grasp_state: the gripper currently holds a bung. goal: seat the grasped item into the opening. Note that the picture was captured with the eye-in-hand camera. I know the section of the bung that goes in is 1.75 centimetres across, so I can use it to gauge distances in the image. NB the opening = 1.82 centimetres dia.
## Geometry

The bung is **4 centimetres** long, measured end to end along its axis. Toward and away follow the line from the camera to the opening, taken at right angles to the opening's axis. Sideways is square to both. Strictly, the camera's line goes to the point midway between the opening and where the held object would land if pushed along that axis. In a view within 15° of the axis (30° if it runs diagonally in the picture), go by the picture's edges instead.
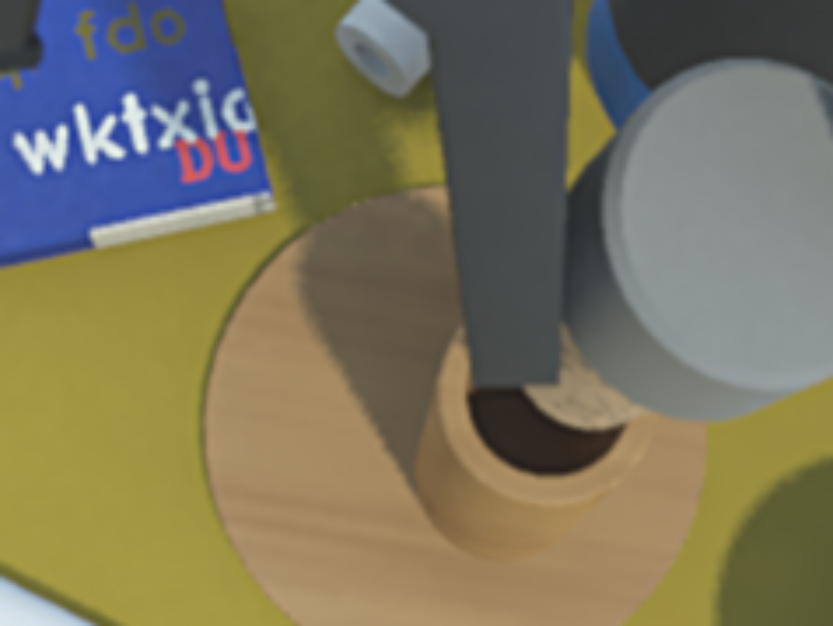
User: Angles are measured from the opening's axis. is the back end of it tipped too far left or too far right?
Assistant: right
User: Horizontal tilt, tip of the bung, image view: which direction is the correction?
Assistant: Right
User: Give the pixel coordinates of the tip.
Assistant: (590, 346)
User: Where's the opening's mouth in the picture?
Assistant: (549, 394)
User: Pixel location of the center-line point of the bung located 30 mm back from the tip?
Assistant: (713, 258)
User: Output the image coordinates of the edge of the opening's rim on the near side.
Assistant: (506, 465)
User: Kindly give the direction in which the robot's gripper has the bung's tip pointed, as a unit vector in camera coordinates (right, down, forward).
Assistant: [-0.25, 0.05, 0.97]
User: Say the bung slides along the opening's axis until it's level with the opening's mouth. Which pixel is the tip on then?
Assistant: (563, 390)
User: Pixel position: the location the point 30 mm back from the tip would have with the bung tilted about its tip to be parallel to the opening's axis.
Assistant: (655, 242)
